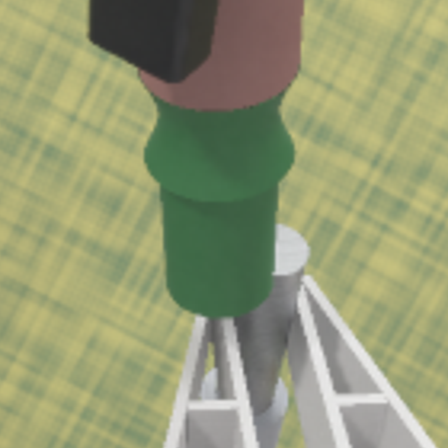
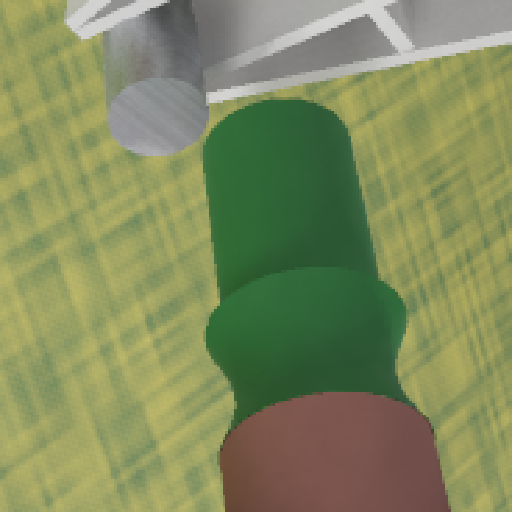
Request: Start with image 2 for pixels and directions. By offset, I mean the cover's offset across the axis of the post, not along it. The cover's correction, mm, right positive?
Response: -12 mm

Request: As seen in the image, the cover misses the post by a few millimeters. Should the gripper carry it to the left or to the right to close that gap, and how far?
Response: To the left, 12 mm

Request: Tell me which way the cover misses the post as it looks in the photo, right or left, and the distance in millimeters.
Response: Right, 12 millimeters

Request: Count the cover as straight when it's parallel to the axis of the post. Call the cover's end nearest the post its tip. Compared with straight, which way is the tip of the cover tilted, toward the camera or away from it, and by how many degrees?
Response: Toward the camera, 6°

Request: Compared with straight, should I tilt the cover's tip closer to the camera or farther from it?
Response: Farther from the camera.

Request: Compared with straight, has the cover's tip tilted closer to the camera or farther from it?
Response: Closer to the camera.

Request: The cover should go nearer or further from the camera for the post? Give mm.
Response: Nearer, 4 mm.

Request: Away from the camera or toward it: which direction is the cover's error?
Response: Away from the camera.
